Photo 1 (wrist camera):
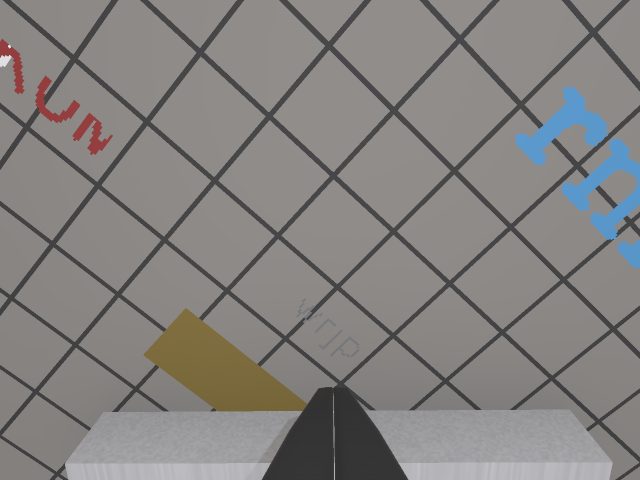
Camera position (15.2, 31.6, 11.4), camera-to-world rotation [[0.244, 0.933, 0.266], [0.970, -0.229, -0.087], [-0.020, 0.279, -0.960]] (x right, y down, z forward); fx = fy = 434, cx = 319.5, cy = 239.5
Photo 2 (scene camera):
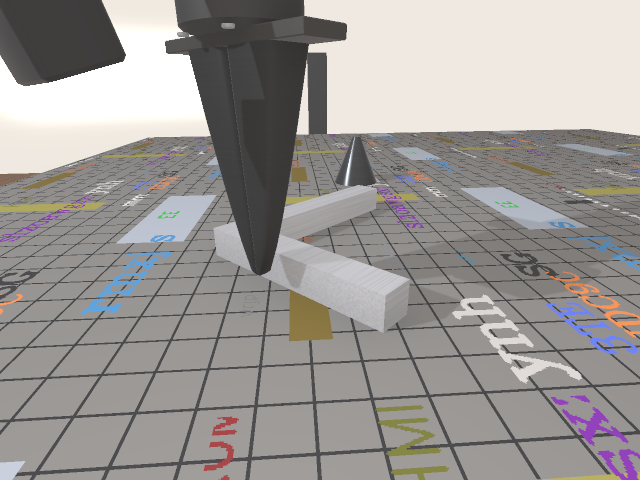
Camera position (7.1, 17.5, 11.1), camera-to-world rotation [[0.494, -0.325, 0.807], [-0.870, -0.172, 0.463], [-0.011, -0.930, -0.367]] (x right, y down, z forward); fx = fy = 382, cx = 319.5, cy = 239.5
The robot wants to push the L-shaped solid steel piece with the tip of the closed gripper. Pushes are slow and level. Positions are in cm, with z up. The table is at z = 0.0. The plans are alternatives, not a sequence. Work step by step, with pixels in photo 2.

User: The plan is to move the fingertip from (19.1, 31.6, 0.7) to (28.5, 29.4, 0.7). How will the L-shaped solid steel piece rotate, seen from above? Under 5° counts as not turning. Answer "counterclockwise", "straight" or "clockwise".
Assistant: Center of mass: (308, 234)
Path: (202, 303) to (324, 250)
Looking along the push, its line passes 2.2 cm right of the center of mass.
Pushing on the right turns it counterclockwise.
Answer: counterclockwise

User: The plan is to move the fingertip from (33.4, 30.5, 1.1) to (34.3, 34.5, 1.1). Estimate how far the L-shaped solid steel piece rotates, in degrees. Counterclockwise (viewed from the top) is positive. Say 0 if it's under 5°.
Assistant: Center of mass: (308, 234)
Path: (341, 222) to (306, 212)
Looking along the push, its line passes 3.8 cm right of the center of mass.
Pushing on the right turns it counterclockwise.
Answer: 13

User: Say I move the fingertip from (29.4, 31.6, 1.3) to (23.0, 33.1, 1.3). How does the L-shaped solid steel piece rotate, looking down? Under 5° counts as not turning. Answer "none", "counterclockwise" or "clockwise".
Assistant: Center of mass: (308, 234)
Path: (304, 232) to (229, 260)
Looking along the push, its line passes 0.1 cm right of the center of mass.
That leaves almost no lever to turn it.
Answer: none

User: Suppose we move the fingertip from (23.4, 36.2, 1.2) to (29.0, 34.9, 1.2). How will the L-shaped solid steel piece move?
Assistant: Center of mass: (308, 234)
Path: (198, 250) to (265, 227)
Looking along the push, its line passes 3.2 cm left of the center of mass.
Pushing on the left turns it clockwise.
Answer: It slides, and turns clockwise by about 15° (seen from above).
